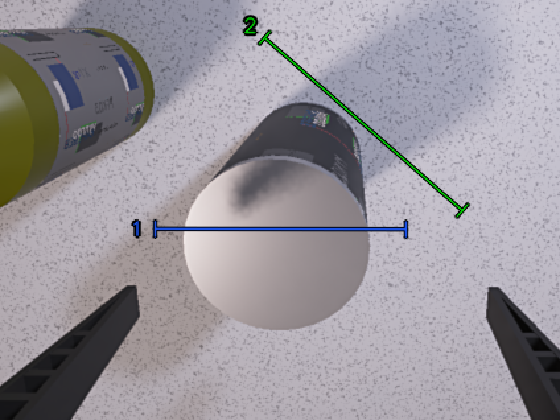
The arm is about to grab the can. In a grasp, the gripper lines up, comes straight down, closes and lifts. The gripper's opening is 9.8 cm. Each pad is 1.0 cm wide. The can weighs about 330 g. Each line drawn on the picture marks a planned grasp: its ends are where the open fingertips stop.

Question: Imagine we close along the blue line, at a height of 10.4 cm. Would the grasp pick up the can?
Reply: Yes.
